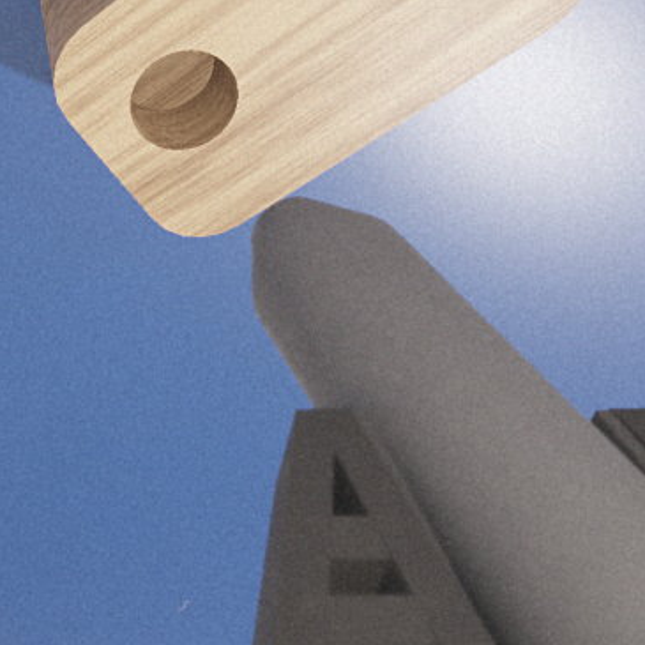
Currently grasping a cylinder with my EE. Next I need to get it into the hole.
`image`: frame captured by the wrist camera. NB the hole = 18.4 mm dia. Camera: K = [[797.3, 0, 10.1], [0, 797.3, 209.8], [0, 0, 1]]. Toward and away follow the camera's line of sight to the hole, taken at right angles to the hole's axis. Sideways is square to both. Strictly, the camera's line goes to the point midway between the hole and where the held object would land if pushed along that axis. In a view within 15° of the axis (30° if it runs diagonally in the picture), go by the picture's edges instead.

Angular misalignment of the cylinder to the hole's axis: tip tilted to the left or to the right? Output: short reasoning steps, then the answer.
Tip at (288, 229)
50 mm back along its center line: (591, 609)
If it were straight, that would be at (511, 615)
The difference has a component of 77.0 px to the right
At about 15.34 px/mm, that's 77.0 / 15.34 = 5.0 mm
Its tail end leans asin(5.0 / 50) = 6° that way, so its tip points to the left
Answer: Left
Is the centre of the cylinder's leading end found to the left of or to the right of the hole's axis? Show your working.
Tip at (288, 229), hole at (183, 101)
Gap along the axis ≈ 42.1 mm
Pushed straight in, it lands at (210, 94)
Its miss has a component of 26.6 px to the right
Scale that way ≈ 6.13 px/mm
Offset = 26.6 / 6.13 = 4.3 mm
Answer: Right
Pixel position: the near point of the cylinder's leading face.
(274, 202)
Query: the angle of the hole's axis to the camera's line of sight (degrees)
27°
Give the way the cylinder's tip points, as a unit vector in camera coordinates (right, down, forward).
[-0.13, -0.52, 0.85]
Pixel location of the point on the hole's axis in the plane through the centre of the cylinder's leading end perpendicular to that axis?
(252, 238)
